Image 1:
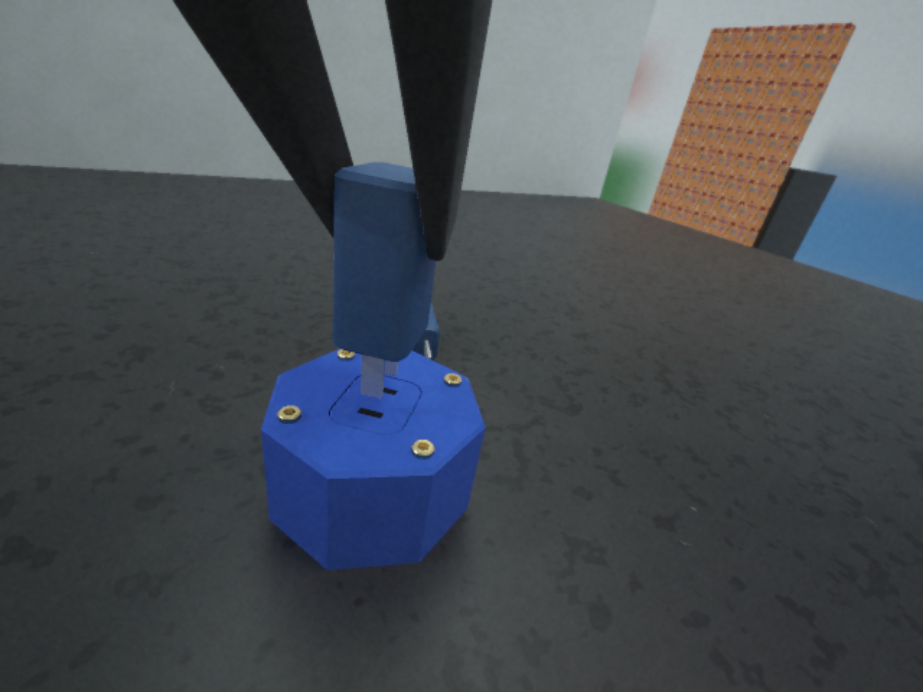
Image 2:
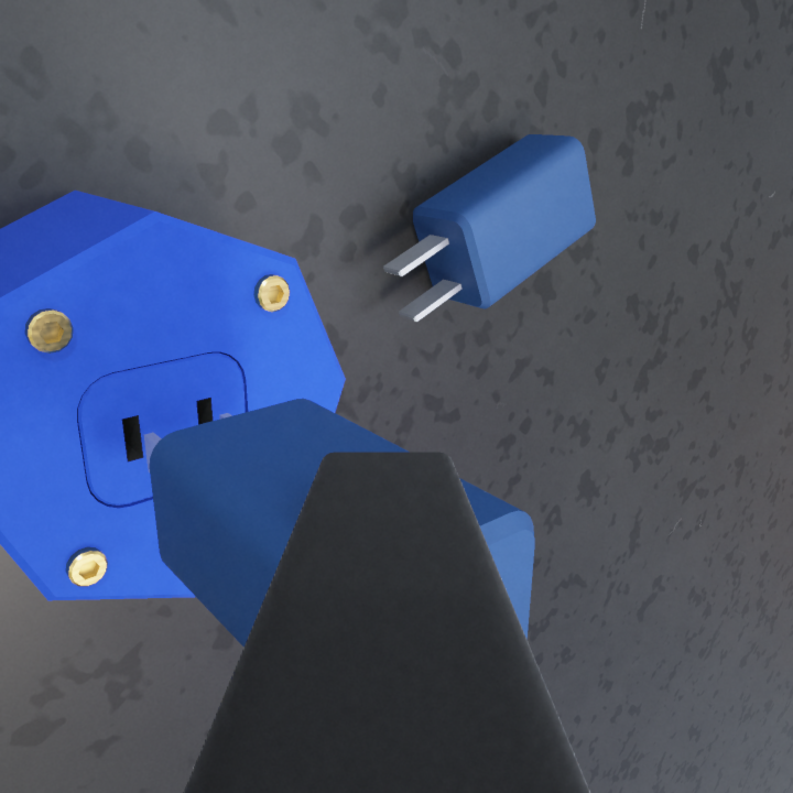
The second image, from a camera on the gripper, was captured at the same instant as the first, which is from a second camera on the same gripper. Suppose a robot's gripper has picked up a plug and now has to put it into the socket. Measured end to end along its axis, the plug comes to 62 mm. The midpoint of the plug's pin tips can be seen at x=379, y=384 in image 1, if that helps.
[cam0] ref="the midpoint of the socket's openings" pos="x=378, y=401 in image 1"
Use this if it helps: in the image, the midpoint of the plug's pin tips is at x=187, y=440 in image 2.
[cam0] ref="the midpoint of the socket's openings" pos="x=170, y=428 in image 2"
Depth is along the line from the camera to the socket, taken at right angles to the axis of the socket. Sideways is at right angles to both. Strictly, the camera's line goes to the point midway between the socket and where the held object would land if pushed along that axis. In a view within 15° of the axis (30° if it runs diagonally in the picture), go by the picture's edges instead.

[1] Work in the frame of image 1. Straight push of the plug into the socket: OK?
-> Yes. It's lined up and straight, so guide it straight in.
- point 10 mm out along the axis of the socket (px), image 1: x=380, y=374
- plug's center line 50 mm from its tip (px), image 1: x=391, y=220
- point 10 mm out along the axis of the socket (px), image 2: x=197, y=448
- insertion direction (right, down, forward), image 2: [-0.62, -0.28, 0.73]
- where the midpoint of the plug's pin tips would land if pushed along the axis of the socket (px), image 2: x=171, y=428
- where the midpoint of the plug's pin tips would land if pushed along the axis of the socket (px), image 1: x=378, y=400
